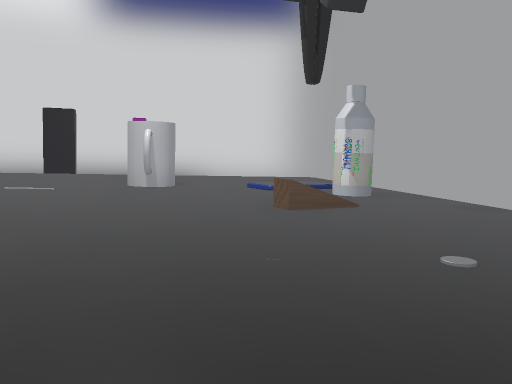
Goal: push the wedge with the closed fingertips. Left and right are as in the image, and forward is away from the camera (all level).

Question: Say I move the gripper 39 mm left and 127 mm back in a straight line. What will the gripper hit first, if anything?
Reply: Nothing
